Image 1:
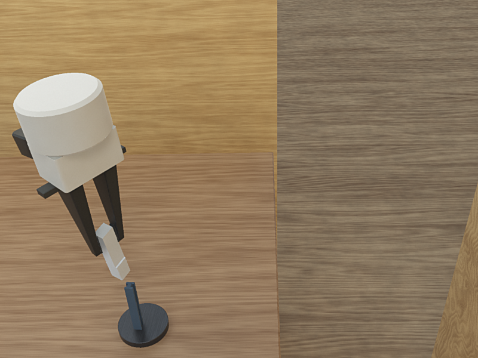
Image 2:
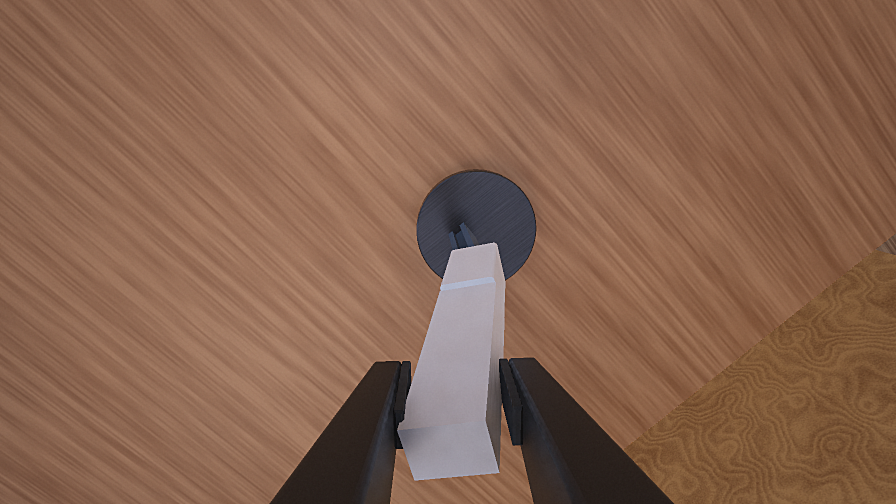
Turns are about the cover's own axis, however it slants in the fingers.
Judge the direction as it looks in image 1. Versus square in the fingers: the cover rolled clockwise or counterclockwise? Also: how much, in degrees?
counterclockwise, 13°
